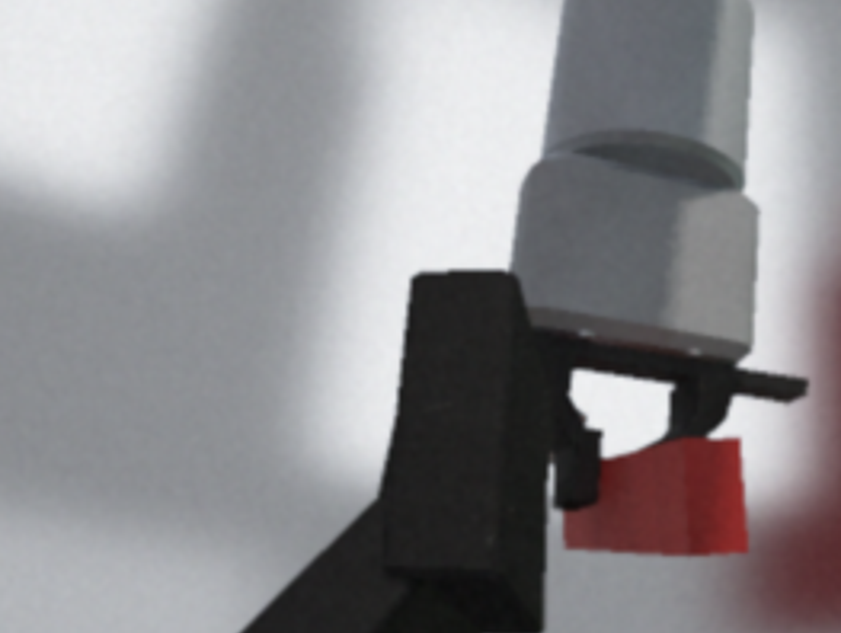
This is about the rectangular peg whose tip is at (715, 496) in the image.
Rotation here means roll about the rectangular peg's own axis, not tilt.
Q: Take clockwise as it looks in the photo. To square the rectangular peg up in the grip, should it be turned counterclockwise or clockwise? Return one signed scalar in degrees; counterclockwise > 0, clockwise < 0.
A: -10
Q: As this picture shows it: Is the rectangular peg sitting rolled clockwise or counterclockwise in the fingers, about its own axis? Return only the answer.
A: Counterclockwise
